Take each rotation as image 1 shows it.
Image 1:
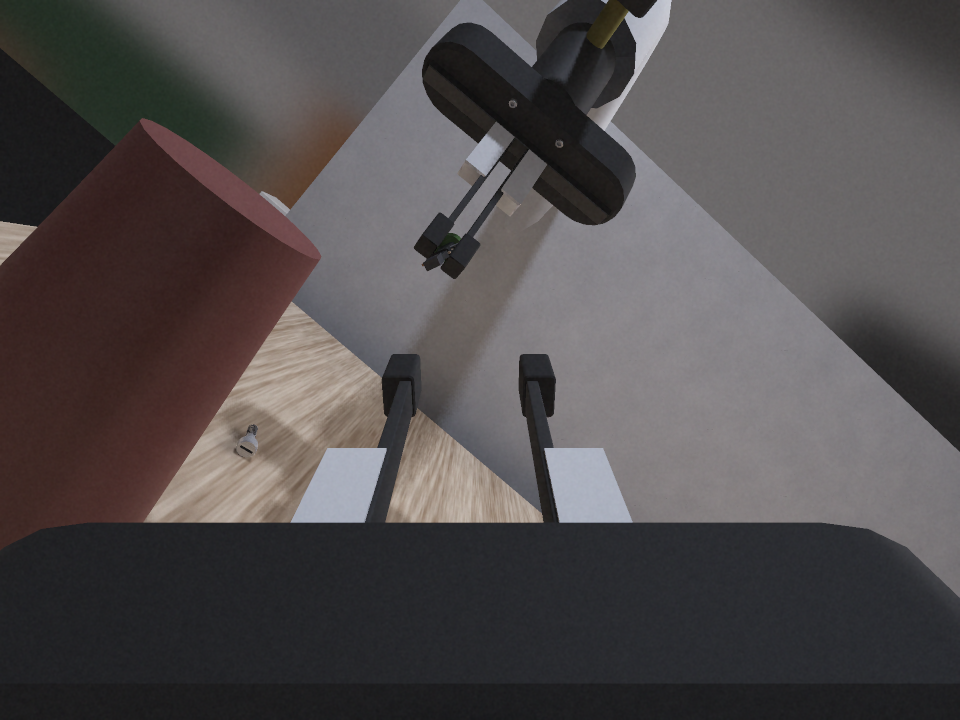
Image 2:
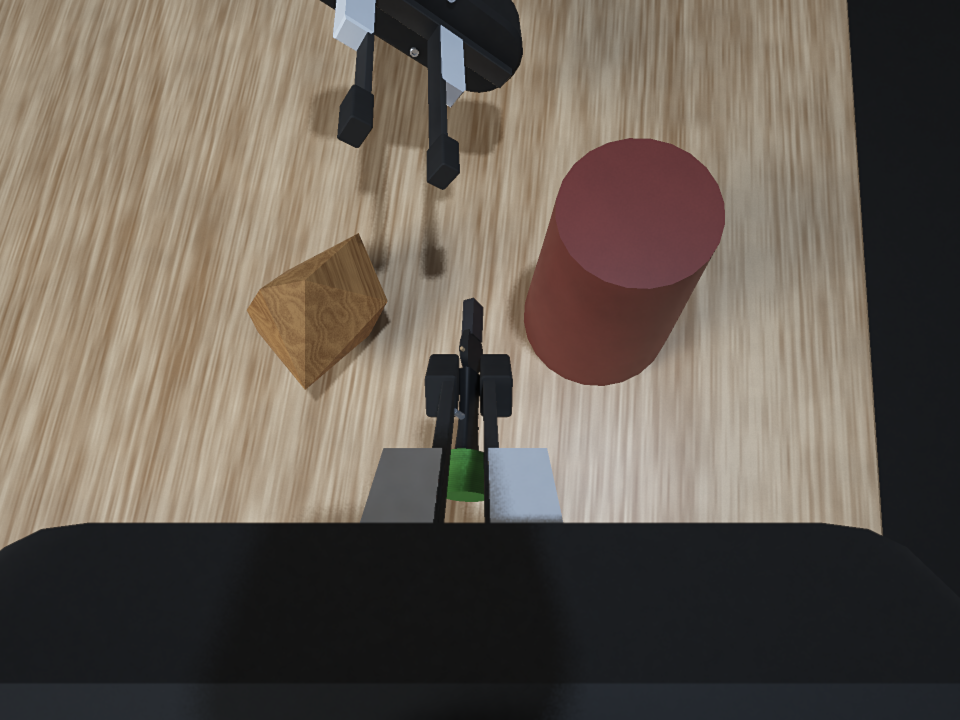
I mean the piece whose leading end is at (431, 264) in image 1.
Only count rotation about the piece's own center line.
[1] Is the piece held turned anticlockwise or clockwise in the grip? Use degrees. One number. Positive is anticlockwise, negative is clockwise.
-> -28
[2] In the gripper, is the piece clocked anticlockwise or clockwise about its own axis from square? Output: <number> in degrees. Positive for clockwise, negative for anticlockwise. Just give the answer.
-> 28
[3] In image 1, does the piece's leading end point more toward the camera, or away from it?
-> Toward
